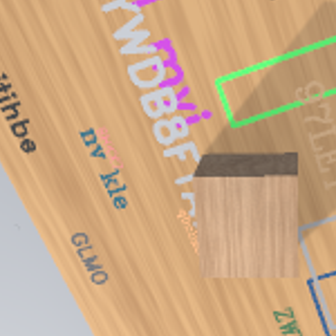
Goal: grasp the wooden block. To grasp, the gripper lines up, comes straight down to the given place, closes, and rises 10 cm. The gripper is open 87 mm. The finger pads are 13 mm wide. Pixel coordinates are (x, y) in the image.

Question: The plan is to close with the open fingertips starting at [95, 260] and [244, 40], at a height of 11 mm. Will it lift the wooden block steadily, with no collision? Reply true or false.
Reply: false
